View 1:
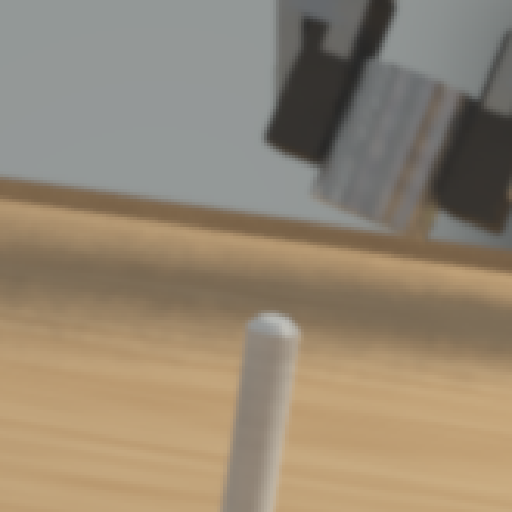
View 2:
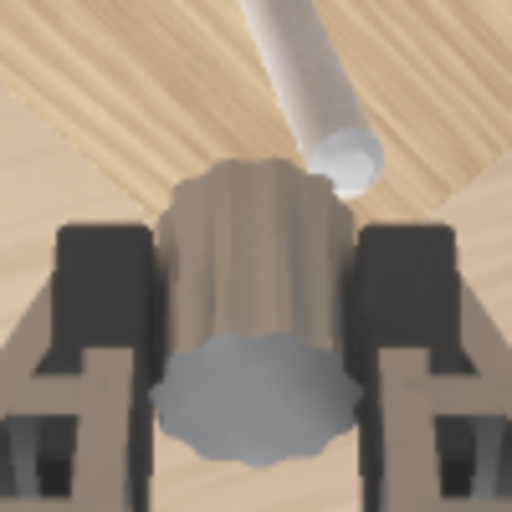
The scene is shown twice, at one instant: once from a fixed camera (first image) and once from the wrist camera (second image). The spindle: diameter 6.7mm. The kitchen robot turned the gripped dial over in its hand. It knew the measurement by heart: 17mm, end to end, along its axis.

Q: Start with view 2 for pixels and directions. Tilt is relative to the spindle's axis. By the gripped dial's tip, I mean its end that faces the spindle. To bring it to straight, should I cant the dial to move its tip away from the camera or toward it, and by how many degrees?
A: Tip away from the camera, 10°
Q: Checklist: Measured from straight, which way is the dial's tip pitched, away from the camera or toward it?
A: The tip is pitched 10° toward the camera.
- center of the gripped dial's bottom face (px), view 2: (256, 228)
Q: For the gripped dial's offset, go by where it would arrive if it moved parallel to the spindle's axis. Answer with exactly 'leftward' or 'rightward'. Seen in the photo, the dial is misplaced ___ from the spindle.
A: leftward
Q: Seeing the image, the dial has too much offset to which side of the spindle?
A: The left
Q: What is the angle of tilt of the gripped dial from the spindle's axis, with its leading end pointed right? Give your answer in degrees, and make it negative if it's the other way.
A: +14
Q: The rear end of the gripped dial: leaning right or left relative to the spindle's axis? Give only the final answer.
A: left
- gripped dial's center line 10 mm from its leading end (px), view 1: (399, 139)
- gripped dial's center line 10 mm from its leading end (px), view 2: (256, 326)
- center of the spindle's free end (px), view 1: (274, 318)
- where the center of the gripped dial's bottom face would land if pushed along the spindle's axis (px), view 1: (348, 343)
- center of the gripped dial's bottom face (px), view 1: (367, 218)
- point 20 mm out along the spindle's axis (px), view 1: (297, 160)
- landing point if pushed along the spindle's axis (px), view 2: (223, 132)
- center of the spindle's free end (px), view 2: (350, 171)
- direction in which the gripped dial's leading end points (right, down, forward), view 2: [0.00, -0.76, 0.65]
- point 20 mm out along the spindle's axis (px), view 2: (407, 300)
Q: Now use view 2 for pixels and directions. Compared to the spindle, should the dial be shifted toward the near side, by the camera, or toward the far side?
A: Toward the far side, 8.2 mm.
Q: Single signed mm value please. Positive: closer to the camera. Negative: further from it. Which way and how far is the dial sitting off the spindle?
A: 8.2
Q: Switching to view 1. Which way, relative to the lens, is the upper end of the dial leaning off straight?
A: Away from the lens
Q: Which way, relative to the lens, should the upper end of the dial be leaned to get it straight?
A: Toward the lens
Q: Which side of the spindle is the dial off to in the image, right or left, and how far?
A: Right, 9.3 mm
